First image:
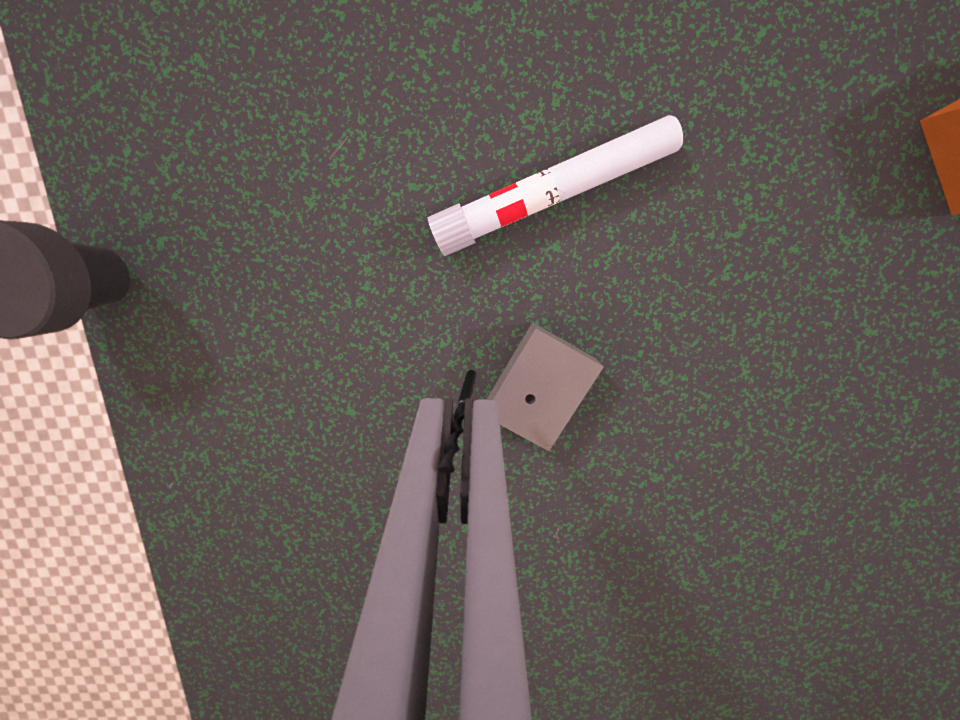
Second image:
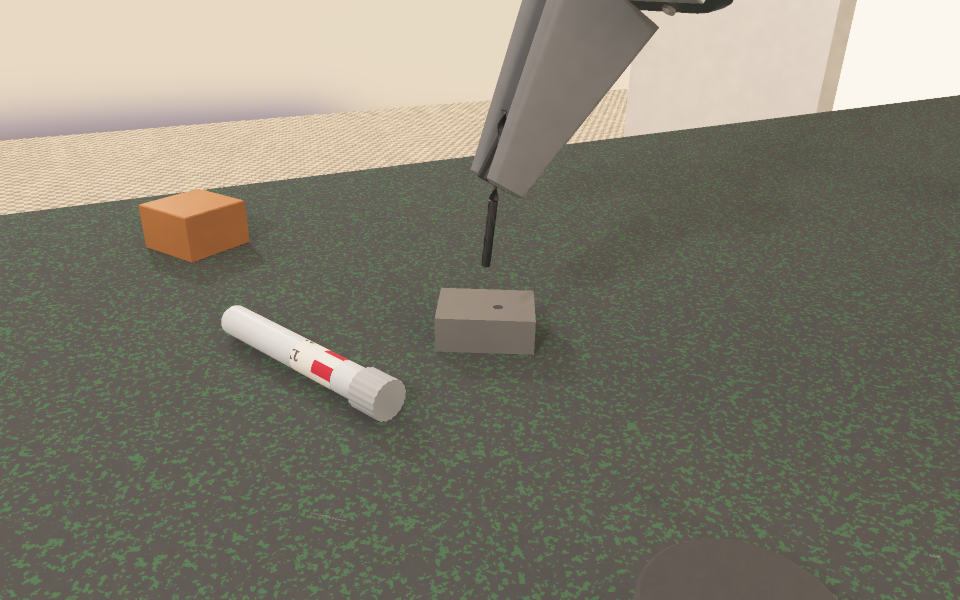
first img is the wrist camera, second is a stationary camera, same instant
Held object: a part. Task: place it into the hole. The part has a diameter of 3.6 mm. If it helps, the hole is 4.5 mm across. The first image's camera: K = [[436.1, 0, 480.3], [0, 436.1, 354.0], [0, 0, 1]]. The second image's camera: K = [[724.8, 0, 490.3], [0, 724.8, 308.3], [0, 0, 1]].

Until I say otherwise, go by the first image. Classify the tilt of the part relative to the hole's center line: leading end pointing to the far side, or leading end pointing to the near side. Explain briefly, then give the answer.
If it were straight, the part would be seen about 16° from end-on
It's seen about 21° from end-on
Its rear end leans 21 - 16 = 5° to the far side, so its leading end points to the near side
Final answer: near side

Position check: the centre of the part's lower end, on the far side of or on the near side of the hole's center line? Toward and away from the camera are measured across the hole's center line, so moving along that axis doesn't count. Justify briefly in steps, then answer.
The first image: leading end at (471, 374), hole at (530, 399)
The second image: leading end at (485, 266), hole at (498, 307)
Let g be the gap along the axis, d the offset away from the first image's camera, and s the offset to the right in the first image
s ≈ -21.5 mm
In the first image it looks -12.9 mm out along the axis: 0.33 g + 0.93 d + 0.17 s = -12.9
In the second image it looks 15.8 mm out along the axis: 0.9 g + 0.24 d + 0.36 s = 15.8
Solving: g = 31.8 mm, d = -21.2 mm
Final answer: near side

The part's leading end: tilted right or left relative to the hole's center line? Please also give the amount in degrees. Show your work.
Leading end at (471, 374)
50 mm back along its center line: (452, 447)
If it were straight, that would be at (460, 431)
The difference has a component of 9.8 px left
At about 4.28 px/mm, that's 9.8 / 4.28 = 2.3 mm
Its rear end leans asin(2.3 / 50) = 3° that way, so its leading end points right
Final answer: right, 3°
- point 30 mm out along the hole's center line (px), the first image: (537, 426)
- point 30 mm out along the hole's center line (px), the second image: (500, 243)
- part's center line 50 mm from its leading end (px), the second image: (500, 138)
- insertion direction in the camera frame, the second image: [-0.03, 0.90, 0.43]
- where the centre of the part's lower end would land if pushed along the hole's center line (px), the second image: (483, 337)
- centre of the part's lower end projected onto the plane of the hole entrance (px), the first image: (475, 354)

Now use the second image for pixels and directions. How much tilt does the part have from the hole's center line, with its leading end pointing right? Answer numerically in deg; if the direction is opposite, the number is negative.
-5
